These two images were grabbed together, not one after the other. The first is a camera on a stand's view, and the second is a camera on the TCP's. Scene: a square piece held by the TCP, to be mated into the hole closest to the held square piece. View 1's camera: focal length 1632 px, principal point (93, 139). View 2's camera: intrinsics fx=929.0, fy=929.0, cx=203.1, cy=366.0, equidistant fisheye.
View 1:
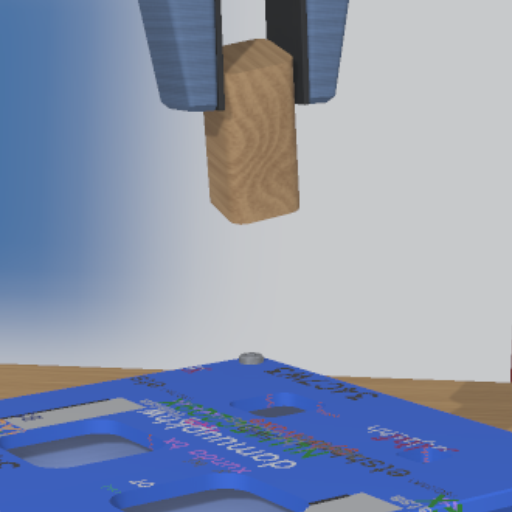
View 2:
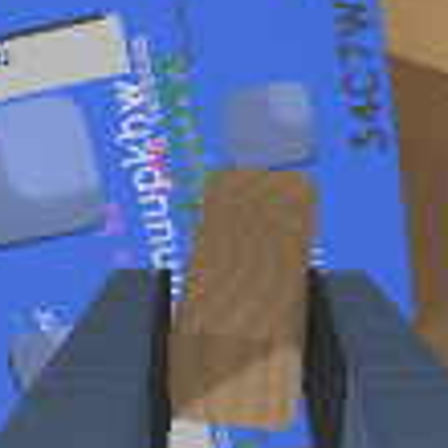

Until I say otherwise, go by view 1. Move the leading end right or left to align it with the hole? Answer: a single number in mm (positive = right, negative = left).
+3.2
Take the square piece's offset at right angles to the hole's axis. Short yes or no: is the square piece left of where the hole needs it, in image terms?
Yes
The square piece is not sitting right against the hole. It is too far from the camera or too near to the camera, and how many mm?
Too near to the camera, by 2.7 mm.
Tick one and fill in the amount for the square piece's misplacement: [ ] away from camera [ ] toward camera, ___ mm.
Toward camera, 2.7 mm
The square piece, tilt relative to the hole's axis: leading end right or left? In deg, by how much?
Right, 1°
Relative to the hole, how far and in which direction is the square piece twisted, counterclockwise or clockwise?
It's twisted 11° clockwise.
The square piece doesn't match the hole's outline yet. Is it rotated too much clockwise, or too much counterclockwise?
It's rotated too much clockwise.
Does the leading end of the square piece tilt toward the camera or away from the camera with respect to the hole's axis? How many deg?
Away, 19°
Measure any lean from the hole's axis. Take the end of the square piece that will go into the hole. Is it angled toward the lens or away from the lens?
Away from the lens
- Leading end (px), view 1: (254, 203)
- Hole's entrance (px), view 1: (277, 404)
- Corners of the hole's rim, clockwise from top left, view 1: (222, 403), (286, 391), (332, 406), (267, 419)
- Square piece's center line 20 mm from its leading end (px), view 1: (249, 117)
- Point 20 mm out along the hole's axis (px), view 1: (273, 313)
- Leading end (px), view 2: (261, 214)
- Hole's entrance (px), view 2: (269, 128)
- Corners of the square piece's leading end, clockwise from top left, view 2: (206, 165), (319, 173), (313, 260), (208, 251)
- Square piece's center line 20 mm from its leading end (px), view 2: (246, 306)
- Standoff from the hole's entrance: 44.1 mm
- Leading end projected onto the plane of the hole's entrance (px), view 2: (248, 134)
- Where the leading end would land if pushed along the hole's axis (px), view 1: (262, 408)
